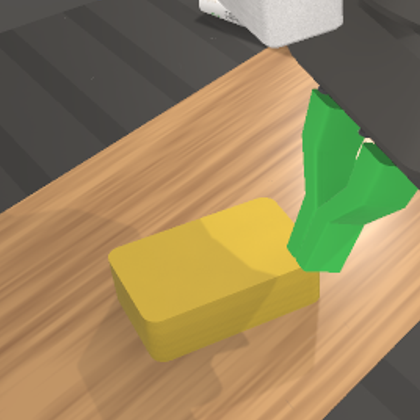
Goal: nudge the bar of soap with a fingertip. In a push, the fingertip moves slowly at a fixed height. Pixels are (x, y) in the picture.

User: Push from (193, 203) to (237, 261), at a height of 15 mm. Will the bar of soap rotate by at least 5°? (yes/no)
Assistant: yes
